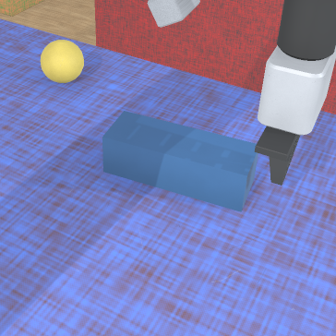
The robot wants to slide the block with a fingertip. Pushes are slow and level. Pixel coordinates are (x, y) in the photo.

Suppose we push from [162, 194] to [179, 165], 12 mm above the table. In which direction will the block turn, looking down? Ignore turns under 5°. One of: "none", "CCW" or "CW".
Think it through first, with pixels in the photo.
In the photo, it goes mostly up.
The center of mass is at [179, 158]. Projected to the push's height, it's at [178, 165].
The push's line passes through the center of mass.
Pushing up, through the center of mass, slides it with almost no turn.
Answer: none
